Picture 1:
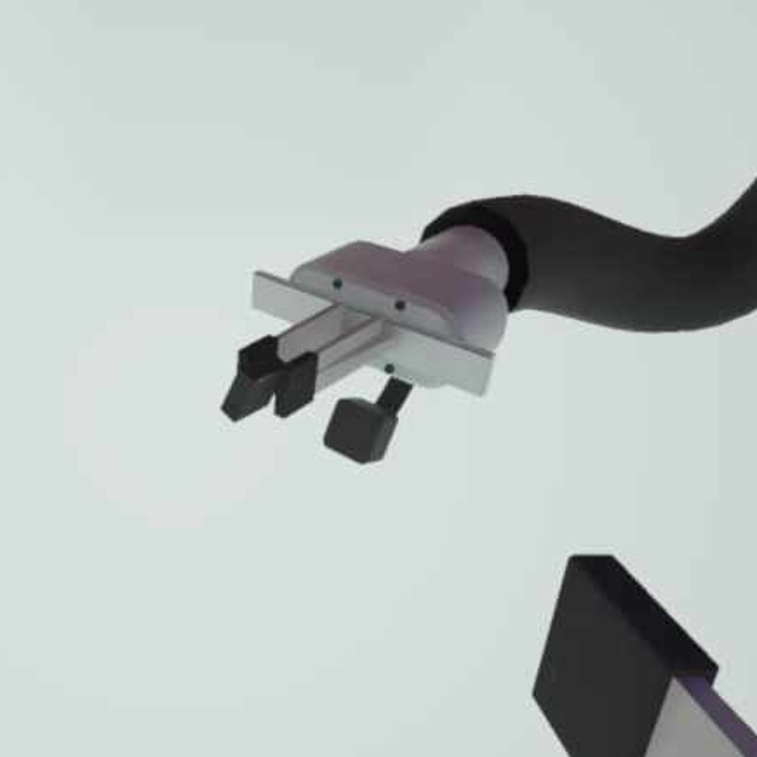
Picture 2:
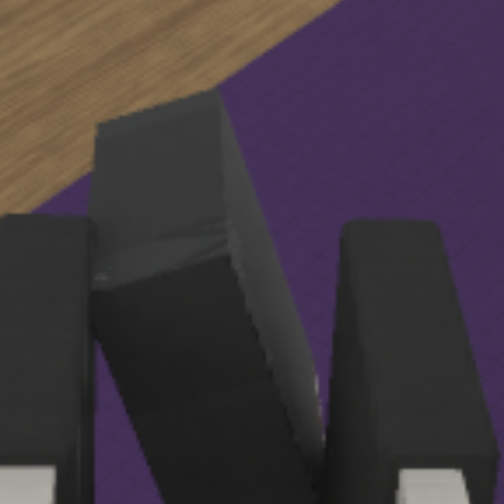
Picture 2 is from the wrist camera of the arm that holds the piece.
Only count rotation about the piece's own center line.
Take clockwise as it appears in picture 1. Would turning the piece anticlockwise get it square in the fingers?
Yes

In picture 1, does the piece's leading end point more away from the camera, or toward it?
Toward

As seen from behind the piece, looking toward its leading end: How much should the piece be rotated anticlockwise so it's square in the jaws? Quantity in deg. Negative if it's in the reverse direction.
-19.6

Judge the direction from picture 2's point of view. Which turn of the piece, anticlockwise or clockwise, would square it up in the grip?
Clockwise

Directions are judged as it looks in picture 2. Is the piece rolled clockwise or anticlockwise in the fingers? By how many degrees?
Anticlockwise, 19.6°
